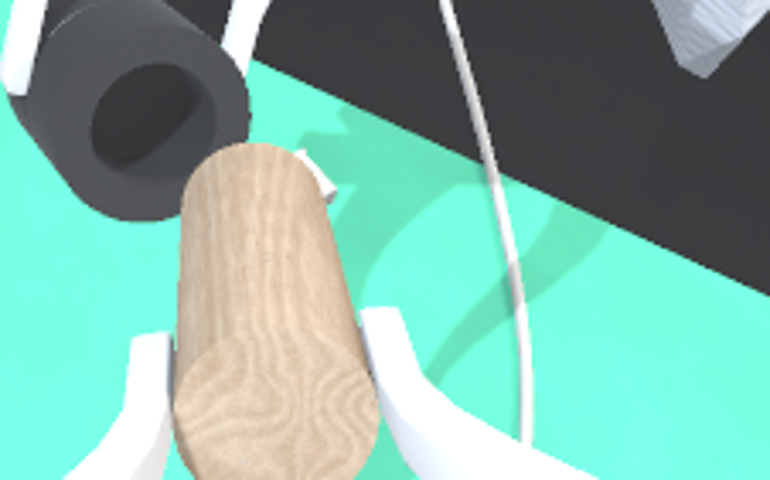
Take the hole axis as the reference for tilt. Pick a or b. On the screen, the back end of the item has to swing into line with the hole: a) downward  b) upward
a
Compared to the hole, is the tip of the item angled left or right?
Right.
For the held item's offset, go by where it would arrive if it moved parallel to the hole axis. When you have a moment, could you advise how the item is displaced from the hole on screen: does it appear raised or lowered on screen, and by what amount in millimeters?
Lowered, 2.4 mm
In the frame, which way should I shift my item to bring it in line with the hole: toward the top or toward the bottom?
top
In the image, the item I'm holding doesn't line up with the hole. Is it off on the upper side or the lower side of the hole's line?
lower
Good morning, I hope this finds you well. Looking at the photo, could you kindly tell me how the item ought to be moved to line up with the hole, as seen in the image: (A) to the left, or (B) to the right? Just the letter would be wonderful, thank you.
A
